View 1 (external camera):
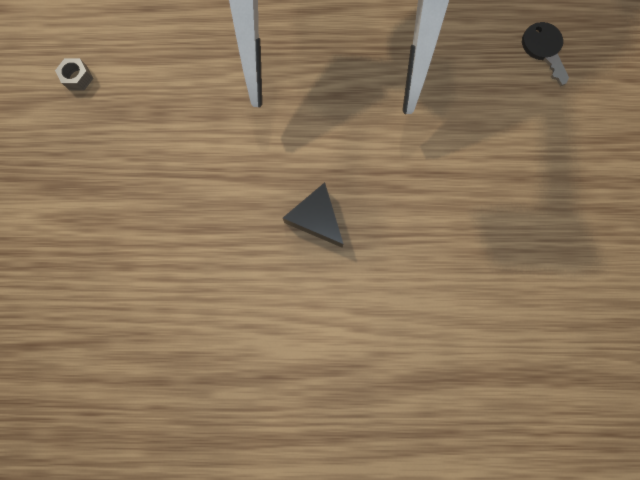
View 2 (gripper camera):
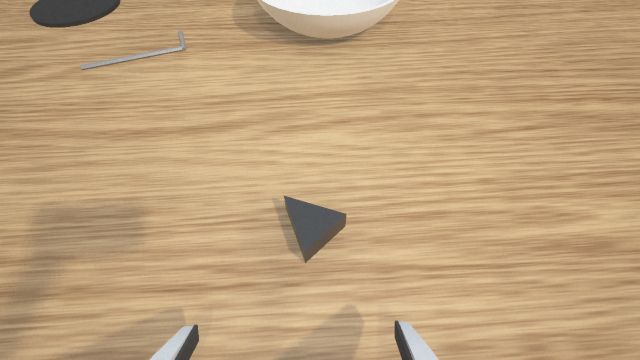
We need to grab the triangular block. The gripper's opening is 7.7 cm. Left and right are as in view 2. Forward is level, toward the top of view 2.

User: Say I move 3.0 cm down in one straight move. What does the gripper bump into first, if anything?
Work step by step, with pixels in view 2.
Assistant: Path of the gripper's tip: (296, 330) to (300, 347)
Height above the table: 2.3 cm to -0.8 cm
After 2.0 cm, a finger hits the table at (387, 347).
Answer: The table
